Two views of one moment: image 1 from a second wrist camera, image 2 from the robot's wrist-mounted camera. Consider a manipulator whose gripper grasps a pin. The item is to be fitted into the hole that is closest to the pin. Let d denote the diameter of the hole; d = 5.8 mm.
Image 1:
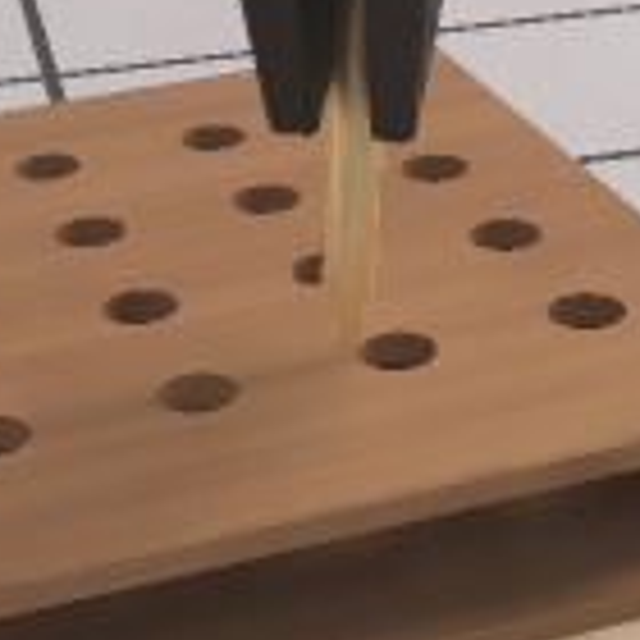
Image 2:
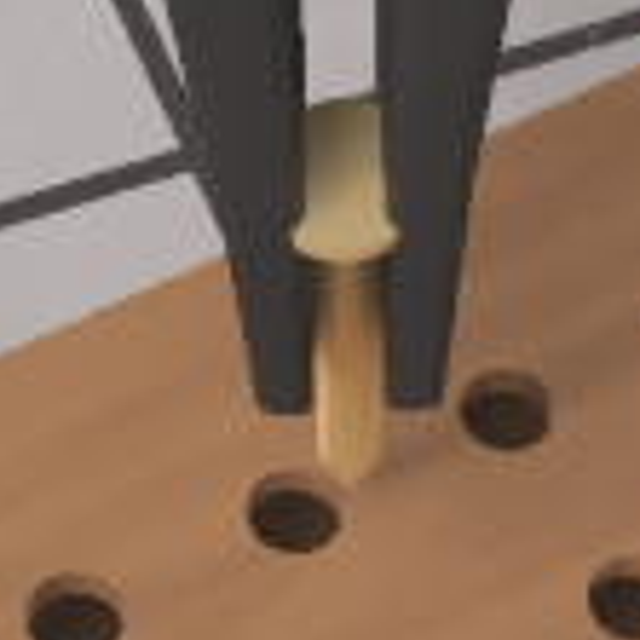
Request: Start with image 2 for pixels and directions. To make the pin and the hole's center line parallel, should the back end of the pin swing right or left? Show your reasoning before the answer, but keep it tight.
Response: Tip at (352, 483)
30 mm back along its center line: (345, 232)
If it were straight, that would be at (384, 160)
The difference has a component of 33.6 px left
At about 20.5 px/mm, that's 33.6 / 20.5 = 1.6 mm
Its back end leans asin(1.6 / 30) = 3° that way, so its tip points right
So: right

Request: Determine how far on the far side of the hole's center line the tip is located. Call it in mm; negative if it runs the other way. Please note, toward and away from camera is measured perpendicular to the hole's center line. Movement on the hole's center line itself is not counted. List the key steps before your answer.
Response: Image 2: tip at (352, 483), hole at (295, 511)
Image 1: tip at (345, 358), hole at (396, 350)
Let g be the gap along the axis, d the offset away from image 2's camera, and s the offset to the right in image 2
s ≈ 3.2 mm
In image 2 it looks 1.8 mm out along the axis: 0.51 g + 0.86 d - 0.02 s = 1.8
In image 1 it looks -0.4 mm out along the axis: 0.89 g - 0.44 d + 0.11 s = -0.4
Solving: g = 0.2 mm, d = 2.1 mm
So: 2.1

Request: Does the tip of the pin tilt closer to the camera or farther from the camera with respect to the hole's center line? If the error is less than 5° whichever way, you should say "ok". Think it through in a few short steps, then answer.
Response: If it were straight, the pin would be seen about 32° from end-on
It's seen about 24° from end-on
Its back end leans 32 - 24 = 8° closer to the camera, so its tip points farther from the camera
So: farther

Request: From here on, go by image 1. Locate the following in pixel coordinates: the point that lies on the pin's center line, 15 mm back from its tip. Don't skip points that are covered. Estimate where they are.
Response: (354, 146)

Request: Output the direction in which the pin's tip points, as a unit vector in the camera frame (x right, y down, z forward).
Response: [-0.05, 0.89, 0.44]

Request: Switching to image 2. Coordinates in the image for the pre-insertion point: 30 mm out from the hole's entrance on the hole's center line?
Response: (316, 191)

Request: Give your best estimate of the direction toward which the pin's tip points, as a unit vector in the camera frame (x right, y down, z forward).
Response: [0.01, 0.23, 0.97]

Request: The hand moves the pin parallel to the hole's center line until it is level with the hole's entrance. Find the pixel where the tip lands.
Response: (351, 485)

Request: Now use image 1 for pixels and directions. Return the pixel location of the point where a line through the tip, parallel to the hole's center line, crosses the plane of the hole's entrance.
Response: (345, 361)

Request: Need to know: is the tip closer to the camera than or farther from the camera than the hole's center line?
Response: closer

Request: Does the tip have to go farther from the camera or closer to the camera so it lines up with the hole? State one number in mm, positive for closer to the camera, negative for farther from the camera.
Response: -1.2
